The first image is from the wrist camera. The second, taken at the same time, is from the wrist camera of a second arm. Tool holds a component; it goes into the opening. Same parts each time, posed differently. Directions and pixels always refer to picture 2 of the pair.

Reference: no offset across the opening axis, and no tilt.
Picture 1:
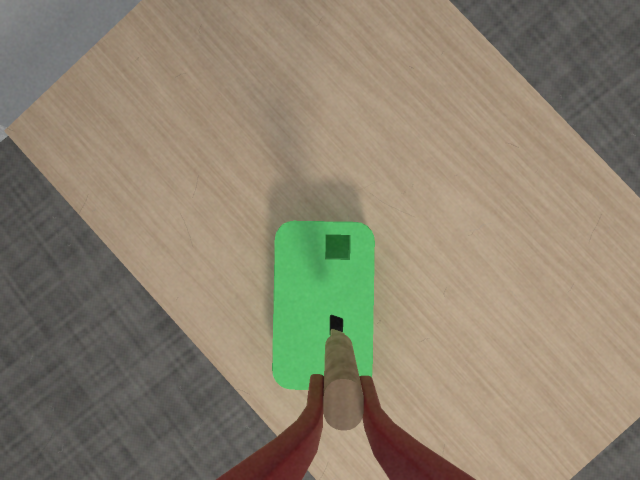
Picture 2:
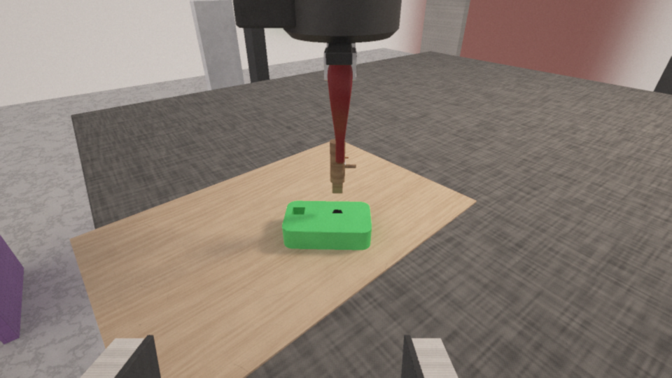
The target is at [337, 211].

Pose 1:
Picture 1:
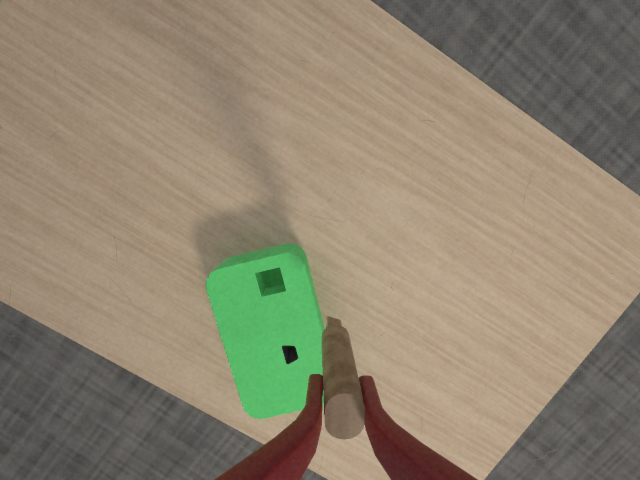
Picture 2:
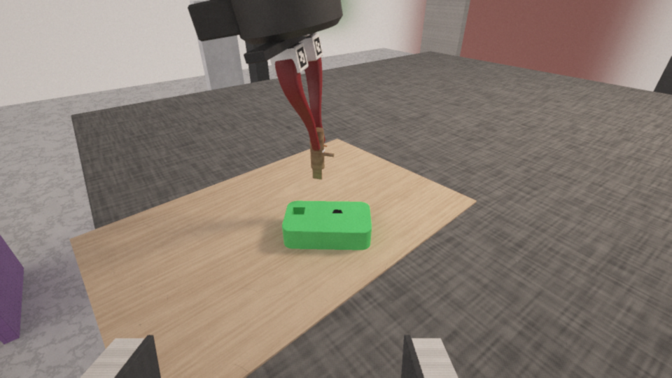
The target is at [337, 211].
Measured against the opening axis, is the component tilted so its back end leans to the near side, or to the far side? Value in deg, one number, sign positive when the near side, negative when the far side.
0
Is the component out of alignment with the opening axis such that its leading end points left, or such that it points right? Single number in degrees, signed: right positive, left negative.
0
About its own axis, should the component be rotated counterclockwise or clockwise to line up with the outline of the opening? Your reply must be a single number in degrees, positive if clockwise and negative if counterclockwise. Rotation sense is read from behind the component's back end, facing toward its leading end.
-15
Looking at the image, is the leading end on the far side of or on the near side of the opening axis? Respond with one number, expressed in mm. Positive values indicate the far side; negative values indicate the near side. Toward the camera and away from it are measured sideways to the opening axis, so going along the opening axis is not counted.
24.2
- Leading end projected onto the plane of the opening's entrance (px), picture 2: [318, 196]

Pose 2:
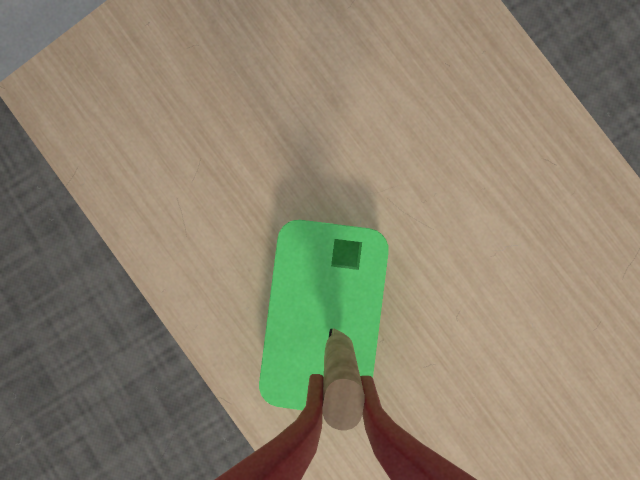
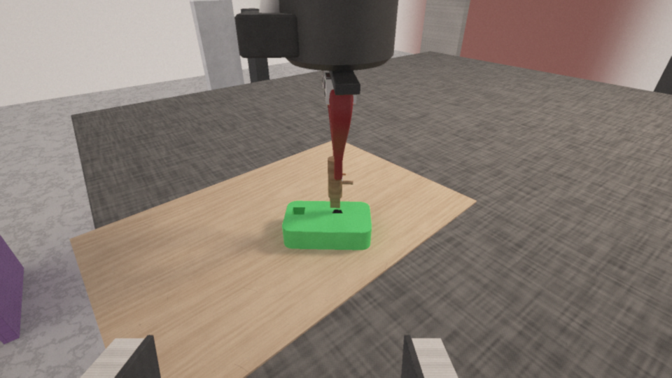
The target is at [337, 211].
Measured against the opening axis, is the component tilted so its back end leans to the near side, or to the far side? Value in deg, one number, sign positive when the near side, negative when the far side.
0
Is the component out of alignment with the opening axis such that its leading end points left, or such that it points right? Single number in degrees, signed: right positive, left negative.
0
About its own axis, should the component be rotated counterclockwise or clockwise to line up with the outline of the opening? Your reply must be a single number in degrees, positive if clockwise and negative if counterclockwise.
-2
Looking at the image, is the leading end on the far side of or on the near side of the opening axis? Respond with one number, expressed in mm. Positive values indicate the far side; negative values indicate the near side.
0.4
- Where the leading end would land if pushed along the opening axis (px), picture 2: [335, 211]

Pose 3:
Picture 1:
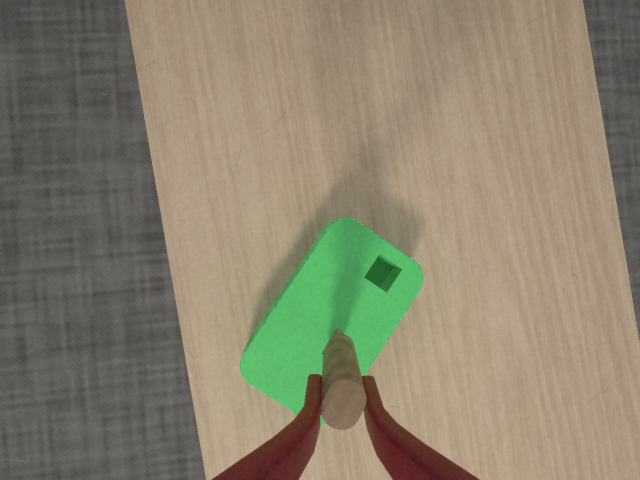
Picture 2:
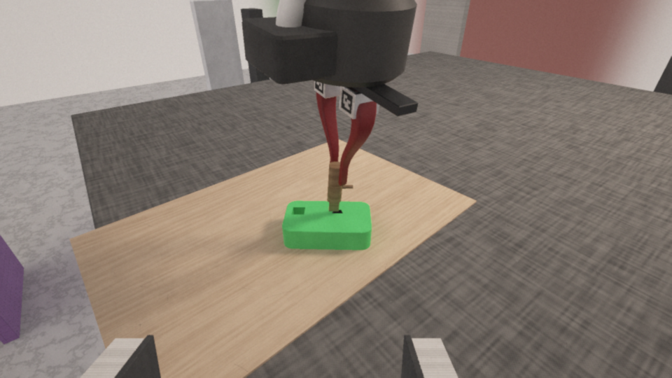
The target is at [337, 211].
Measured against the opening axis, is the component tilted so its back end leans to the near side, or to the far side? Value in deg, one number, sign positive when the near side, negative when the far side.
6
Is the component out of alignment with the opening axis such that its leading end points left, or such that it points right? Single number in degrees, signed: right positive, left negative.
-4
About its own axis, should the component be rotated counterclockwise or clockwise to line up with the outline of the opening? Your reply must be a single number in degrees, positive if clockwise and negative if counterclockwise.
8
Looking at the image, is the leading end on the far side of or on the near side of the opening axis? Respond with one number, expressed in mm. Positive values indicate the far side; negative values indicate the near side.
-1.3
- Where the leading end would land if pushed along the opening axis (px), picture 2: [333, 212]
